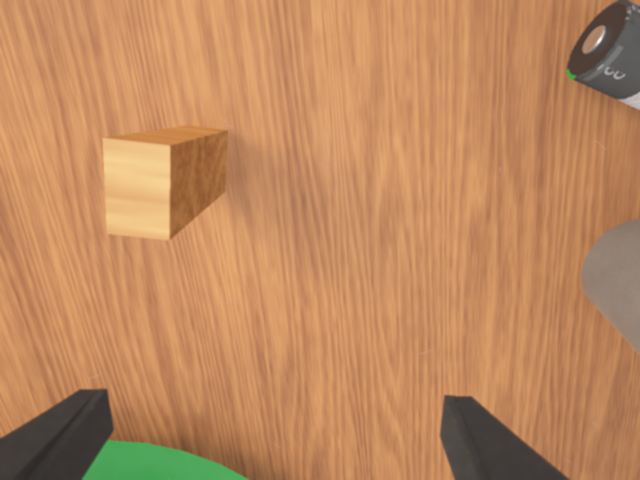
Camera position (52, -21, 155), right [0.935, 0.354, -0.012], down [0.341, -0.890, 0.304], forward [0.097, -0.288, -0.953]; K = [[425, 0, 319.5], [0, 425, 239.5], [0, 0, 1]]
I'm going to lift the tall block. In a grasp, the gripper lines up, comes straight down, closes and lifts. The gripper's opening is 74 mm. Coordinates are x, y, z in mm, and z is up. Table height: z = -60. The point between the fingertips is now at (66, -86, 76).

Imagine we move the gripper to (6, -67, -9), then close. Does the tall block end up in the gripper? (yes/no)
yes

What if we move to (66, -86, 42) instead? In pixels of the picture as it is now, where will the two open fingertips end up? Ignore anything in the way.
(166, 330) and (411, 334)

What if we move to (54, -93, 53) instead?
(105, 360) and (370, 365)

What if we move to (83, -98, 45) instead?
(207, 386) and (448, 391)
